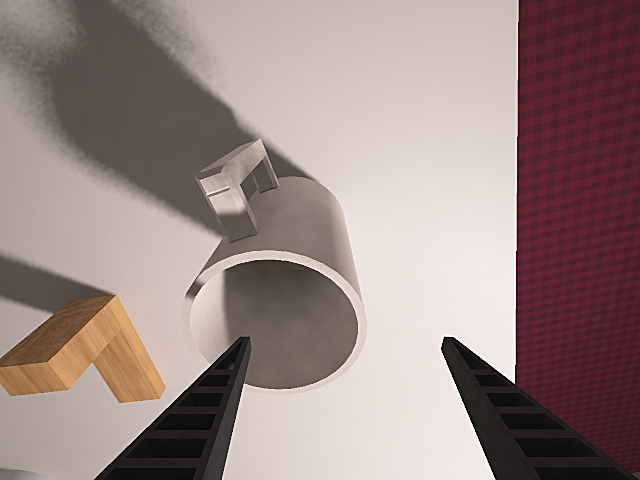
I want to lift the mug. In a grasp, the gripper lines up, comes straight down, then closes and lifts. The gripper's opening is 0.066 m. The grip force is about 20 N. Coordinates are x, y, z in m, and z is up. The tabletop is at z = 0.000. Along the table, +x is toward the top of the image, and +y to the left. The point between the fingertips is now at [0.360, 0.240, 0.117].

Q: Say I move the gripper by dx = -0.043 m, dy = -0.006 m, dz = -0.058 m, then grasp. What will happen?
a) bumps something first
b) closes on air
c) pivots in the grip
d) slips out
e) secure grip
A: a

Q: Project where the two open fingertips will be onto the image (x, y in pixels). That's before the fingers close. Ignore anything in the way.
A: [289, 323] and [402, 323]

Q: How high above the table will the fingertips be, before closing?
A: 0.058 m
